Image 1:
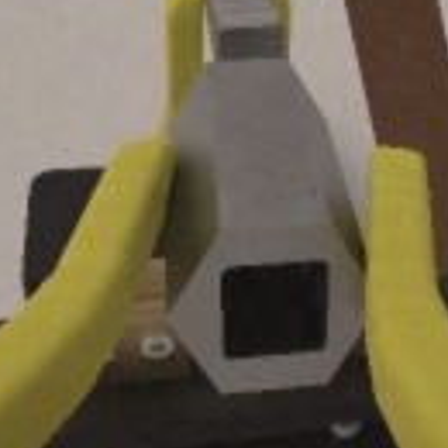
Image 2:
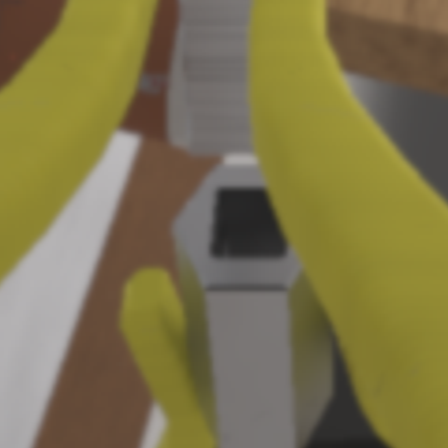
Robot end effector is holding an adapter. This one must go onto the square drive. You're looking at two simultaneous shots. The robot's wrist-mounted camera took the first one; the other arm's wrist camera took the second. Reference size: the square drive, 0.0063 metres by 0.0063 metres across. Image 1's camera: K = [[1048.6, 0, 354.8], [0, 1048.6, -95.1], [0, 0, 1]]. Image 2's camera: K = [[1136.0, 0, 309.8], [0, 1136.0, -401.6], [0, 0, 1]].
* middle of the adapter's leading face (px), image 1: [246, 121]
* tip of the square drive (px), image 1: [251, 57]
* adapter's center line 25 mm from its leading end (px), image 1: [274, 303]
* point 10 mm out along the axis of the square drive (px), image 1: [263, 103]
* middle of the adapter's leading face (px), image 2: [250, 221]
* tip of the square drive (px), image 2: [229, 121]
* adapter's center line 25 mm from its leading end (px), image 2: [262, 388]
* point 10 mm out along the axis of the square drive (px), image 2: [232, 200]
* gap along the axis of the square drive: 11.8 mm
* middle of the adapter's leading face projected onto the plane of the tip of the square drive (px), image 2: [248, 129]
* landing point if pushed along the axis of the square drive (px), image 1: [234, 65]
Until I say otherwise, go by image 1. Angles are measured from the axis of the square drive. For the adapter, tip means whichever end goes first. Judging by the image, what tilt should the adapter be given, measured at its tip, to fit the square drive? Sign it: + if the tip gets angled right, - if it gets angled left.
-2°
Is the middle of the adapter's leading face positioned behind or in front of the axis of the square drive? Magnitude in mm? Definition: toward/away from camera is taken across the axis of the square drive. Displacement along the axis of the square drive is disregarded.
behind, 0.4 mm
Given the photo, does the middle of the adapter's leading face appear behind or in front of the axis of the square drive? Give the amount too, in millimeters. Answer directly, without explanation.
behind, 0.4 mm
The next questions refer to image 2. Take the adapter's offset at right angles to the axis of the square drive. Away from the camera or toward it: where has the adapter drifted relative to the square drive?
Toward it
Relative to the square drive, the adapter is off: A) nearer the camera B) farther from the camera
A
